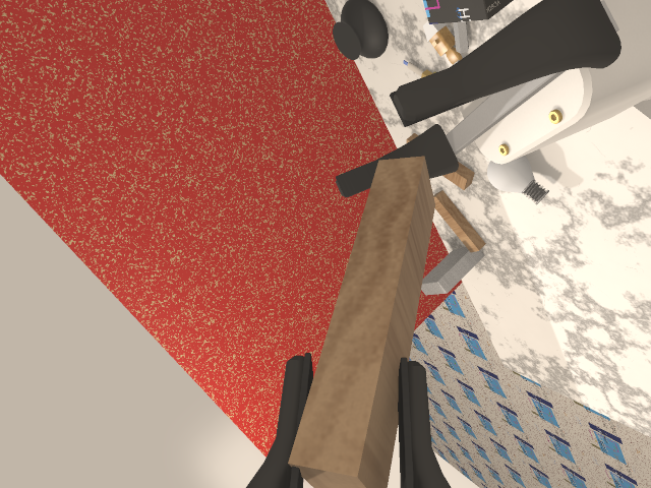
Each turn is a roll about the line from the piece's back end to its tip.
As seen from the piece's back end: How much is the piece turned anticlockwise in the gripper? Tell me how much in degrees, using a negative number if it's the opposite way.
17

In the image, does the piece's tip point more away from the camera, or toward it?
Away
